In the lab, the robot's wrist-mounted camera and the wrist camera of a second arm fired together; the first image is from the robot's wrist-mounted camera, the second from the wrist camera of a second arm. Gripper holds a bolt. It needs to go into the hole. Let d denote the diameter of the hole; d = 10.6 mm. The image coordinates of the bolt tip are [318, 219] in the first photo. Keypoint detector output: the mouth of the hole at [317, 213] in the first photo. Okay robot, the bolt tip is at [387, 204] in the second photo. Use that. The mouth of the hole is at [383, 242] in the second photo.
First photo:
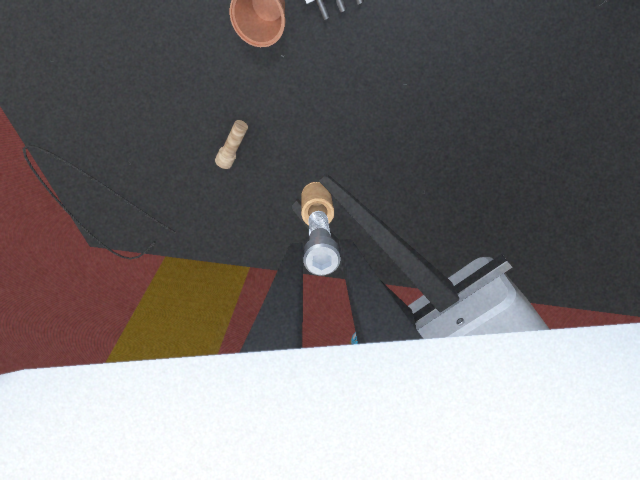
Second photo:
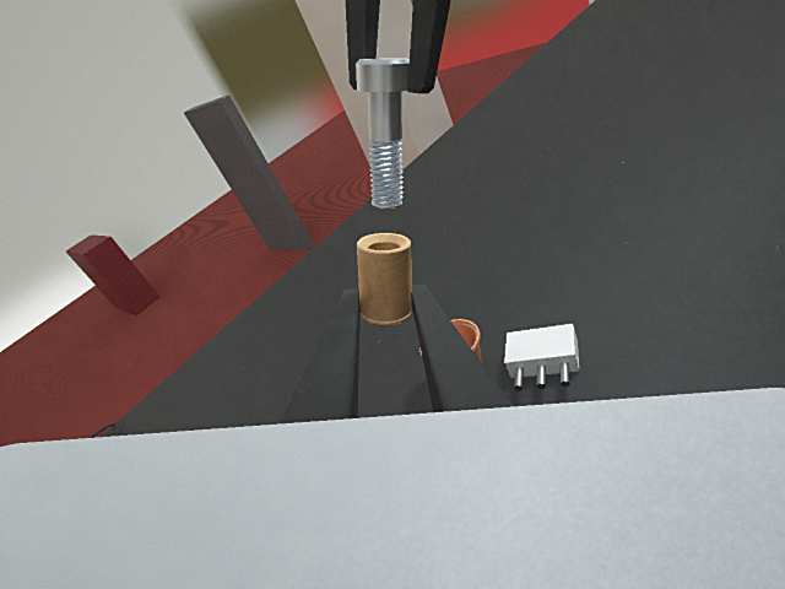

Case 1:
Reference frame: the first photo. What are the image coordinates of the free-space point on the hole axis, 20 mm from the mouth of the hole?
[319, 230]
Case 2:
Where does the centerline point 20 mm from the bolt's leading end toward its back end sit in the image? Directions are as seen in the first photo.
[319, 237]
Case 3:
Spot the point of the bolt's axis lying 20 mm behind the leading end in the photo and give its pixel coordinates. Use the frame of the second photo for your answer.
[385, 137]
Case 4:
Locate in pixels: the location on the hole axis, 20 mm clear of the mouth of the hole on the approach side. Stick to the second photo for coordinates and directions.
[382, 179]
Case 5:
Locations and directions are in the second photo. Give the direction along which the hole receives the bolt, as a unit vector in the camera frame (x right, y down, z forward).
[0.02, 0.89, 0.45]
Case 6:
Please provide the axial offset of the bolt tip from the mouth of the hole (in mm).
12
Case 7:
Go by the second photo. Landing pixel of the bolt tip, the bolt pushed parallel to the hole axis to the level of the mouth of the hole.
[388, 239]
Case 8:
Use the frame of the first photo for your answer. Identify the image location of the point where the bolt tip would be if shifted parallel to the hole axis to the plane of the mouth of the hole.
[317, 209]
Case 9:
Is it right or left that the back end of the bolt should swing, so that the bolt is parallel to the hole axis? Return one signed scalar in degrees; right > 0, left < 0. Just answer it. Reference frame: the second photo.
0.0
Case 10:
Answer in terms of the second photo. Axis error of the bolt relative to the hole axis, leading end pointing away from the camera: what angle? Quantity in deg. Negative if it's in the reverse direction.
0.0
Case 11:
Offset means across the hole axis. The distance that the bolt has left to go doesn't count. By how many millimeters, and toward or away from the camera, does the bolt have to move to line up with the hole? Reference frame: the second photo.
2 mm toward the camera.
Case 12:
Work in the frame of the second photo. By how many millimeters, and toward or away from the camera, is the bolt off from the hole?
2 mm away from the camera.
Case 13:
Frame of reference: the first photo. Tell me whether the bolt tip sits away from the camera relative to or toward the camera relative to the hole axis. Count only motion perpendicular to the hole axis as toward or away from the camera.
toward
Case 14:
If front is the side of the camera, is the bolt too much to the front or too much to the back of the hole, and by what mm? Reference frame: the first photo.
Too much to the front, 2 mm.
